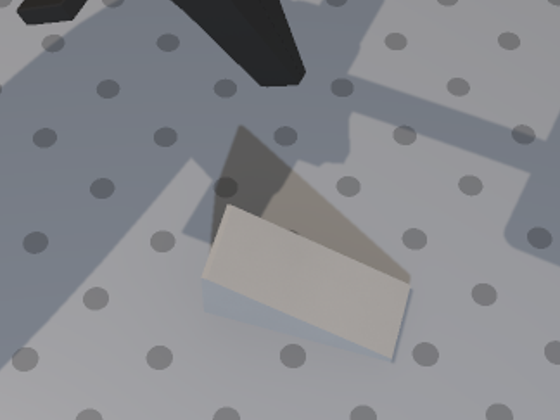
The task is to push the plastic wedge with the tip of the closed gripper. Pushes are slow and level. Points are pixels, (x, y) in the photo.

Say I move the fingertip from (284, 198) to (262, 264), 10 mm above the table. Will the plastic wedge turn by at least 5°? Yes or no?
Yes

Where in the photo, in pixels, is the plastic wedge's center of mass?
(283, 282)

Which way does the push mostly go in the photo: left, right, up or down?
down
